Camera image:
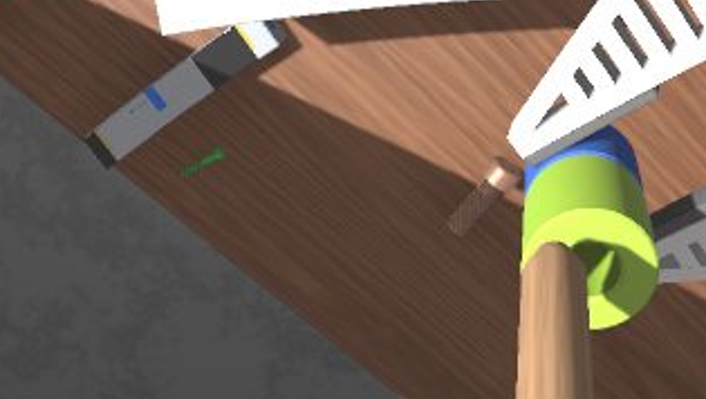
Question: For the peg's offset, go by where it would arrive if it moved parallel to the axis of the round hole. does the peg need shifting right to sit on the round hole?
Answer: yes
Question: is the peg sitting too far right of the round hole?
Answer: no
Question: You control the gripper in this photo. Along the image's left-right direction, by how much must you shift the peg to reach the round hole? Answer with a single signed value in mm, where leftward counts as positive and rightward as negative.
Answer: -4.9 mm
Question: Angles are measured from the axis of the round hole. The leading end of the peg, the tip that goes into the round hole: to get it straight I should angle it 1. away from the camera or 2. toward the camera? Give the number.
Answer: 1
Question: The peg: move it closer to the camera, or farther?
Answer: Farther
